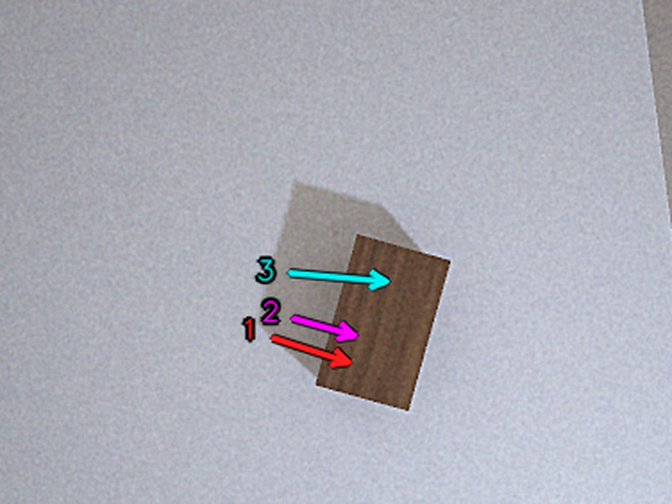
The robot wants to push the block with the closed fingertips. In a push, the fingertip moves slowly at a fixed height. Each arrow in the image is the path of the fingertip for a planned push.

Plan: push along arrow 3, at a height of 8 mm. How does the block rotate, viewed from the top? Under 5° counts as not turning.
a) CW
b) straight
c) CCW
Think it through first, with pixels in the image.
The push goes from [290, 273] to [386, 281].
In the image, it goes mostly right.
The center of mass is at [381, 325].
The push's line passes above the center of mass.
Pushing right, above the center of mass, turns it clockwise.
Answer: a
